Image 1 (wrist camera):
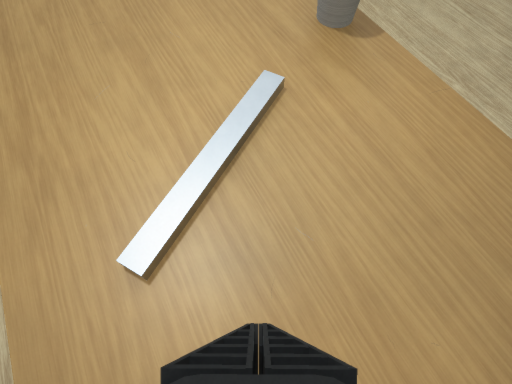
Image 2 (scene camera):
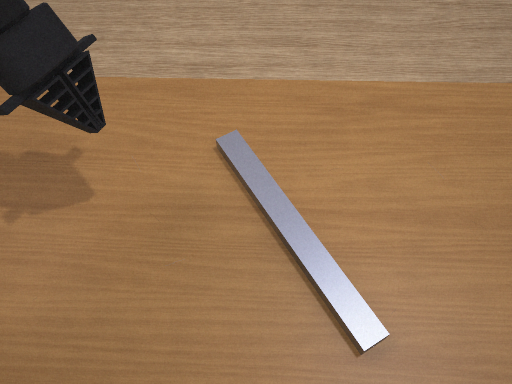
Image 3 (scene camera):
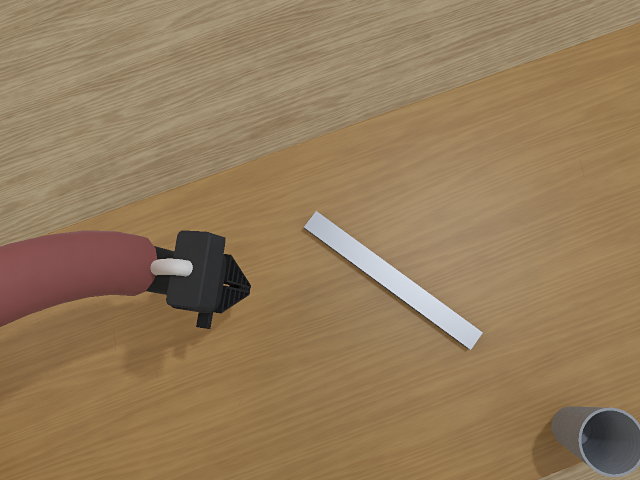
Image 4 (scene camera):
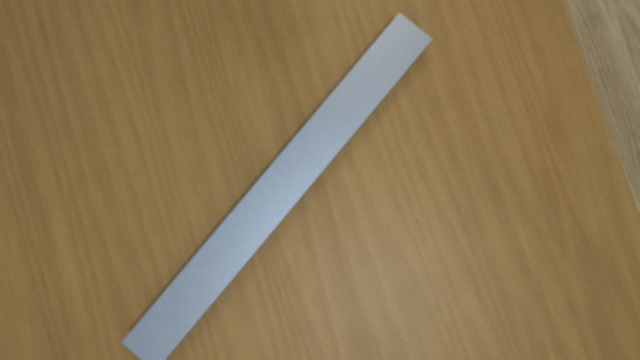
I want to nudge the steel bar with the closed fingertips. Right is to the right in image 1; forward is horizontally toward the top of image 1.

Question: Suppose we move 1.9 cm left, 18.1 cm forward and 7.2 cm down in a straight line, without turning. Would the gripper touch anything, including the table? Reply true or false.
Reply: false
